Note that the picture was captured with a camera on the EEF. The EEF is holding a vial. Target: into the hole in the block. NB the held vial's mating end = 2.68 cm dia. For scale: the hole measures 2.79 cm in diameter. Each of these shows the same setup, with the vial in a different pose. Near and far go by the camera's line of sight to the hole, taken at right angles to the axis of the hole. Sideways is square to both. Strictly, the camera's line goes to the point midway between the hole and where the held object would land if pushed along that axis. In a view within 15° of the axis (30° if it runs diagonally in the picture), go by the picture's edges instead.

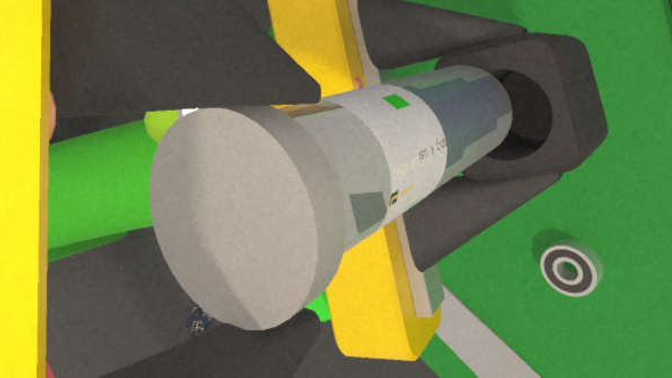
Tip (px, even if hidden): [464, 110]

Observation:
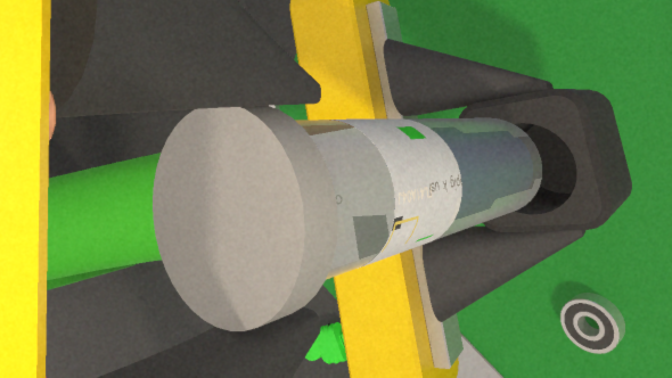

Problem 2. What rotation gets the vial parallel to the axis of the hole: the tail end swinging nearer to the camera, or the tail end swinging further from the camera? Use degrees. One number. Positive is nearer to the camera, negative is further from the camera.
2
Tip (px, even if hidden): [492, 165]

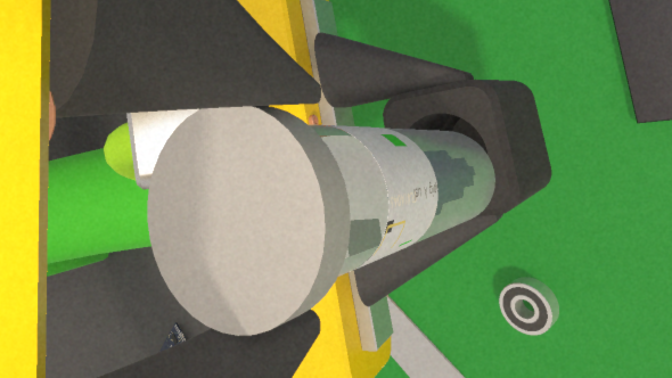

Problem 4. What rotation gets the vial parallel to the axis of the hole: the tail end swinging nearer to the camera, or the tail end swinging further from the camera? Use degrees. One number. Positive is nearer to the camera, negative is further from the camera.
-5
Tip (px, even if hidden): [448, 176]

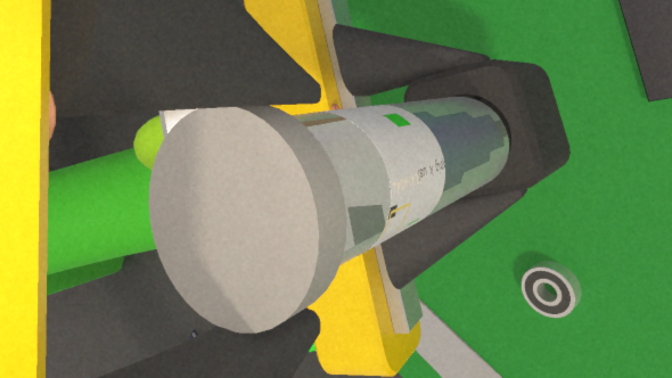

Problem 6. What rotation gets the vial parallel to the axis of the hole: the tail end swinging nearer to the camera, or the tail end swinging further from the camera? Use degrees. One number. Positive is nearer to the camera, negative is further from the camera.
0
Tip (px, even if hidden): [461, 141]

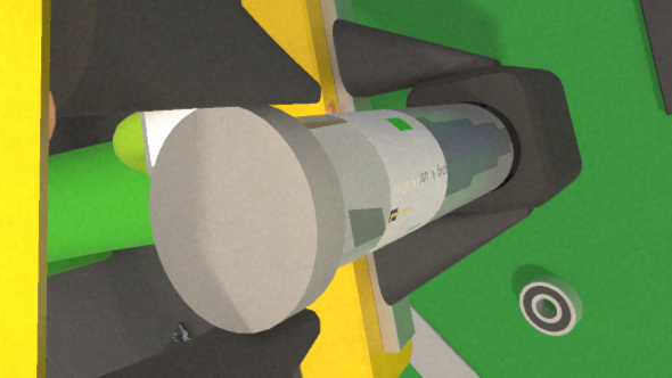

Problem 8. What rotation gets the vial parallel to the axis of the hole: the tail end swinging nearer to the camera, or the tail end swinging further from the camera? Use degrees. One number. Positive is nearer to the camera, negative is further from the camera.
0
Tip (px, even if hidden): [465, 149]

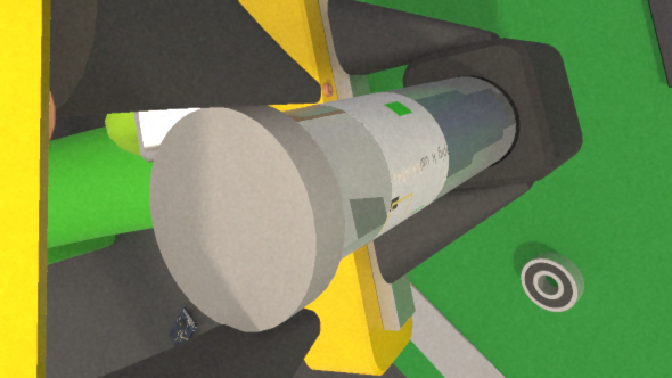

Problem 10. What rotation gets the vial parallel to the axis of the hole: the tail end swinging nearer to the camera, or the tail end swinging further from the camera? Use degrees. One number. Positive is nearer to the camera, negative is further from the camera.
1
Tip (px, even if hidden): [467, 122]

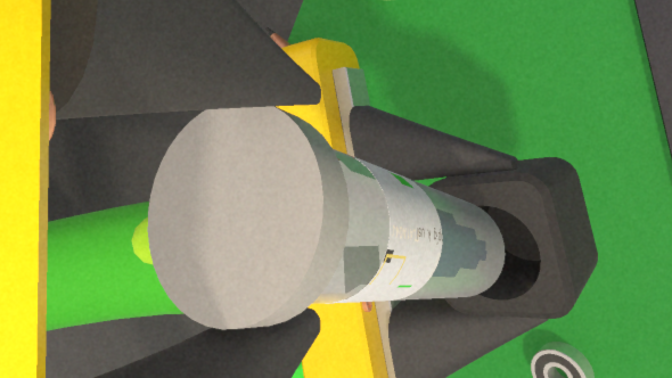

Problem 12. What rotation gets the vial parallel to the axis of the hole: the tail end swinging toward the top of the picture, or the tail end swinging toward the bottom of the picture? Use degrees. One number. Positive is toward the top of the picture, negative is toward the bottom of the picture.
-16
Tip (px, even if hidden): [456, 247]

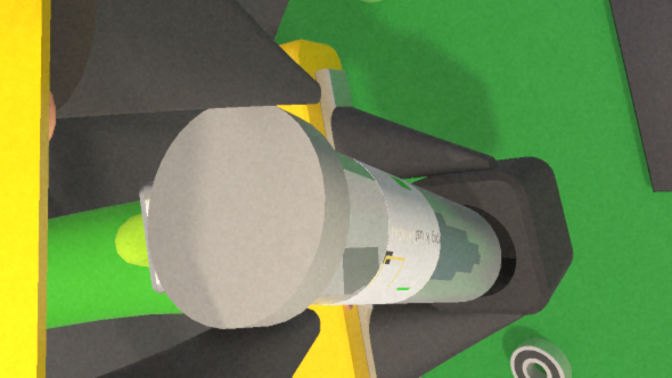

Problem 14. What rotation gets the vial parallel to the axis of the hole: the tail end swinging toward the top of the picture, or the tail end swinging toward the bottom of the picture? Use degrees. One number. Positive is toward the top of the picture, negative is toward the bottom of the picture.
-17
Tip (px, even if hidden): [452, 251]
